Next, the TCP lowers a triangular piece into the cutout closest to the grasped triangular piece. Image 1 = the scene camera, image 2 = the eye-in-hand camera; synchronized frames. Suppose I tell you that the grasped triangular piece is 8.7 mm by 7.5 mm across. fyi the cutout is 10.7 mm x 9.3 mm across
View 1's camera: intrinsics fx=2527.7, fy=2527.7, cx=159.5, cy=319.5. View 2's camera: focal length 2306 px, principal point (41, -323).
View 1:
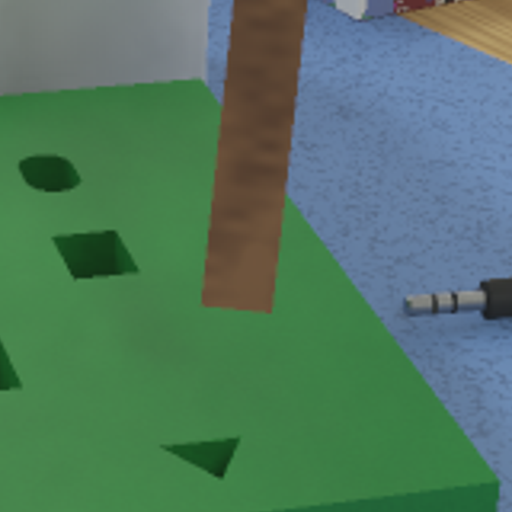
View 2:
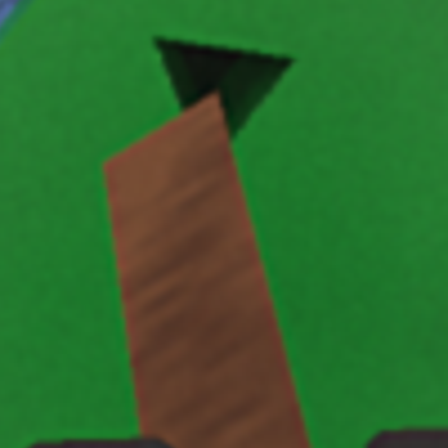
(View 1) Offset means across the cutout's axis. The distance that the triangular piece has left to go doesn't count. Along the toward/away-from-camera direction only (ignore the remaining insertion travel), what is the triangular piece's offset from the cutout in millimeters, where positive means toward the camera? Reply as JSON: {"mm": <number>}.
{"mm": 0.9}
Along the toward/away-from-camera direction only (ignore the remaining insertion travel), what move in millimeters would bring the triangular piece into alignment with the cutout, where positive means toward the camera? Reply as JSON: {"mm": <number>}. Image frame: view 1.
{"mm": -0.9}
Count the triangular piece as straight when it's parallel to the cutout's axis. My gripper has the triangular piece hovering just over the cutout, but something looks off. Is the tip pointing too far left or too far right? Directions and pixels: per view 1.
Too far left.
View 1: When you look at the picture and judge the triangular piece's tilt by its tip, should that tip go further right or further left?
The tip should go further right.
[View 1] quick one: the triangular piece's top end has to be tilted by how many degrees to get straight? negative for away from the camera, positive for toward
+14.8°
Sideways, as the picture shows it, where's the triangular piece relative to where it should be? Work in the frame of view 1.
Too far right
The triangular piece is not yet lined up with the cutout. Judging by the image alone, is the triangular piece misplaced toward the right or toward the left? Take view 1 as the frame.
Toward the right
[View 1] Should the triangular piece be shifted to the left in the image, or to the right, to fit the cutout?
It should be shifted to the left.
